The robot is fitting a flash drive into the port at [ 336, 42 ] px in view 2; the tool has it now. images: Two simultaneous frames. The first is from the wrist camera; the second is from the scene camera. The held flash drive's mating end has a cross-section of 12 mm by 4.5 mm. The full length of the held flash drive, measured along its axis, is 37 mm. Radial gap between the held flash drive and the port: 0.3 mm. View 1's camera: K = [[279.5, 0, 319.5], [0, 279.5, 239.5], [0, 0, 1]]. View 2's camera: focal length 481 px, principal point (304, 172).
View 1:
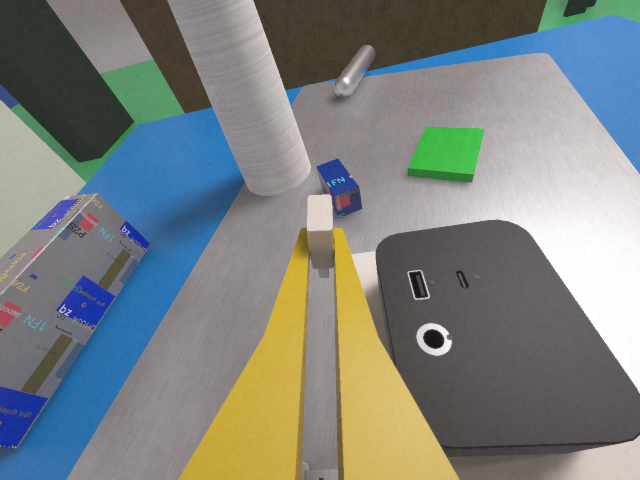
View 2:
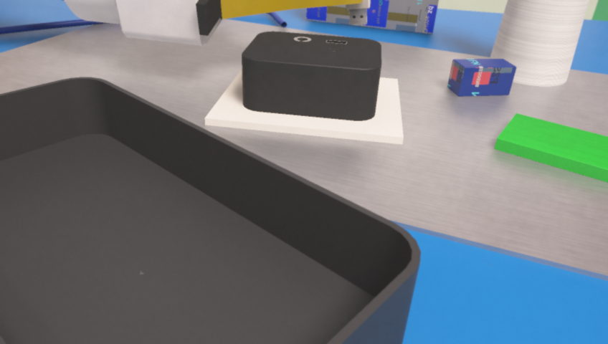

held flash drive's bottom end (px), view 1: (323, 266)
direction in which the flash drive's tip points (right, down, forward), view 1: [0.05, 0.57, 0.82]
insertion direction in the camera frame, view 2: [-0.04, 0.86, 0.51]
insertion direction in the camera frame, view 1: [0.21, 0.64, 0.74]

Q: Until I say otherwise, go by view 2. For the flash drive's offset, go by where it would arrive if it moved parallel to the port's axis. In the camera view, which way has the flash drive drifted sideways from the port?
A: To the right

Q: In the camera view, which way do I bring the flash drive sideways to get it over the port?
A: To the left
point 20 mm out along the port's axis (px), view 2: (339, 10)
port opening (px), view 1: (418, 284)

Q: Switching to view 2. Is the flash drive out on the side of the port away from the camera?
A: Yes
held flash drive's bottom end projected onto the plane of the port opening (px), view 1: (325, 271)

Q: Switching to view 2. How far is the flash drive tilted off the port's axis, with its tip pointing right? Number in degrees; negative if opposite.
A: 7

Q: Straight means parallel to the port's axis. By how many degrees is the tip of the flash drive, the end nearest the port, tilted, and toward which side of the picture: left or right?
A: 7° to the right
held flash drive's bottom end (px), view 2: (358, 23)
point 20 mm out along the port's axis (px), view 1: (421, 254)

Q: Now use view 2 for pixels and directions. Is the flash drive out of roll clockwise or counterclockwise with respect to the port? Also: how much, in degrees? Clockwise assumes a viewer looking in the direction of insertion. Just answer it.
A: clockwise, 1 degree
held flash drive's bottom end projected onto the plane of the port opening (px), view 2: (357, 29)
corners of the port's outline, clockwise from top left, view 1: (408, 272), (420, 270), (428, 297), (415, 298)

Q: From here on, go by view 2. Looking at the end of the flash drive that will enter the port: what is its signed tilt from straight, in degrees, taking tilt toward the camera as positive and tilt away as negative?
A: -9°

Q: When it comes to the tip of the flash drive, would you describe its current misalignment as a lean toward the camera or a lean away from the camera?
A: Away
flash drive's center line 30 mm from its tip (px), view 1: (320, 224)
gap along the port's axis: 3.9 mm

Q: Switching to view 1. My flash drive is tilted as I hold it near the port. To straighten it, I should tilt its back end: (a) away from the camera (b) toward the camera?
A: a

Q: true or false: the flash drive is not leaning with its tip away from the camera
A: false

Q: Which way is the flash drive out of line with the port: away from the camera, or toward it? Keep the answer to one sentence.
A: It is out of line away from the camera.

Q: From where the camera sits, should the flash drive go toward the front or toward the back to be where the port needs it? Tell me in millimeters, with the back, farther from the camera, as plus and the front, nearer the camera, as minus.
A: -12.2 mm
